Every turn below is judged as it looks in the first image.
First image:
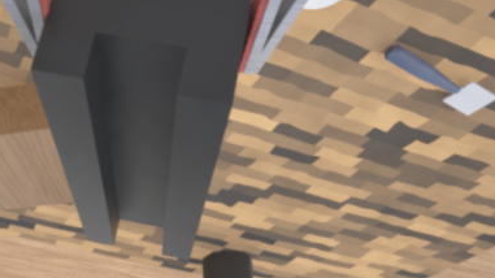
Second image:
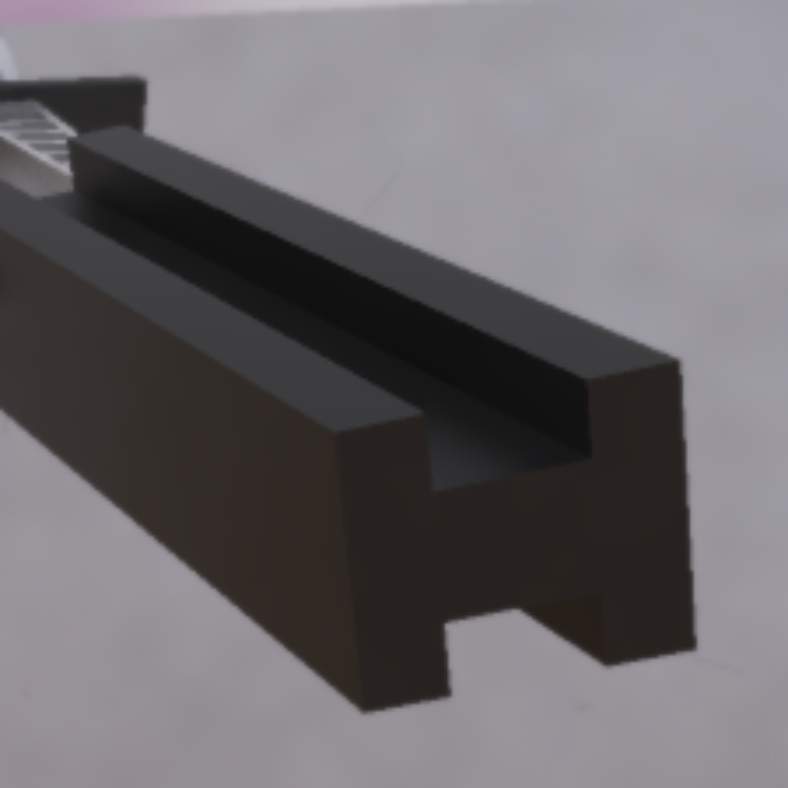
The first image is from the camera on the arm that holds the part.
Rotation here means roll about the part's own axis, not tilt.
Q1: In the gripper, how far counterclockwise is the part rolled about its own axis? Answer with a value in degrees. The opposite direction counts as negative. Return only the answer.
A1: -11.3
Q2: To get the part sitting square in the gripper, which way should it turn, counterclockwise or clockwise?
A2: counterclockwise
